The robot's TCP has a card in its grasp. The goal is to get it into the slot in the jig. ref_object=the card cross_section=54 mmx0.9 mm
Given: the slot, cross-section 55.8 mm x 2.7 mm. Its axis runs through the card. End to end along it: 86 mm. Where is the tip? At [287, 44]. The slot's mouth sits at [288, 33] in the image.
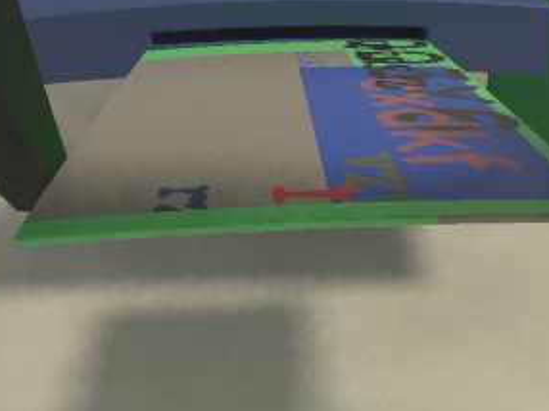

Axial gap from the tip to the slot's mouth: 8.1 mm
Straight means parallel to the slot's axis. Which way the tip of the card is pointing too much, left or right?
It points too much to the left.
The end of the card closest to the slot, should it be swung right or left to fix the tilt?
It should be swung right.
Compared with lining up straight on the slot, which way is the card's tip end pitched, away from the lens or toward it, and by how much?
Away from the lens, 6.5°
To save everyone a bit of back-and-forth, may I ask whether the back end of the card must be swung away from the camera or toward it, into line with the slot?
Away
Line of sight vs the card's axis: 10.2°
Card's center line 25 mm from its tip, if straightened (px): [284, 87]
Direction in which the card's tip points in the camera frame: [-0.07, -0.55, 0.83]
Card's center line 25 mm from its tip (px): [293, 71]
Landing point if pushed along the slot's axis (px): [288, 33]
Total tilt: 7.2°
